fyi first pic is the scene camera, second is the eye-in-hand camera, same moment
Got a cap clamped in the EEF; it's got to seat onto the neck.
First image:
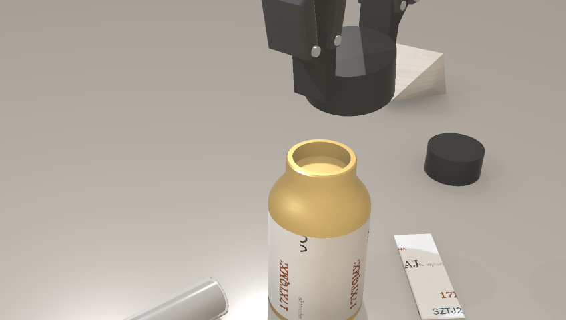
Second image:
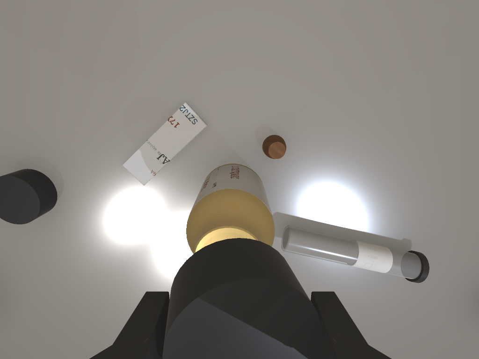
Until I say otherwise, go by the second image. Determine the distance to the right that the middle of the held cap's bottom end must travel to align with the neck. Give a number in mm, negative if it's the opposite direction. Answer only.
-3.0
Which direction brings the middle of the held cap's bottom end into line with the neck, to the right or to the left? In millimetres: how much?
left, 3.0 mm
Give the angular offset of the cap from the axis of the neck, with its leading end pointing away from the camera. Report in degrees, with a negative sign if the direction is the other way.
+2
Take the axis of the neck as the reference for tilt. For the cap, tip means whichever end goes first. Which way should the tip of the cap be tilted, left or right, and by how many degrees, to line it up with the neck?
Right, 9 degrees
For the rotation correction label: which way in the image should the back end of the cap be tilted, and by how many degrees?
Left, 9°
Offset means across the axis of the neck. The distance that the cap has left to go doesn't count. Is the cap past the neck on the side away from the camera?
No
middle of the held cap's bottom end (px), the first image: [349, 89]
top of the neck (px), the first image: [321, 156]
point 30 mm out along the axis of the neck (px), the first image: [323, 107]
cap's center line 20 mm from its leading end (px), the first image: [349, 54]
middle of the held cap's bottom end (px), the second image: [234, 293]
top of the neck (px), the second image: [228, 258]
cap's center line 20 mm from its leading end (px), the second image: [244, 341]
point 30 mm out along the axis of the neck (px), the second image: [226, 298]
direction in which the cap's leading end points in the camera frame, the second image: [-0.16, -0.25, 0.95]
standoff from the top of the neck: 47.3 mm
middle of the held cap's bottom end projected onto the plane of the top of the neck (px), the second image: [235, 230]
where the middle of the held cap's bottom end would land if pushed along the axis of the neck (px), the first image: [343, 170]
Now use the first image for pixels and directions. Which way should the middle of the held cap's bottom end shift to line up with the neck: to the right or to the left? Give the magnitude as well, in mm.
left, 12.2 mm
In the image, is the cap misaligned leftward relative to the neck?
No
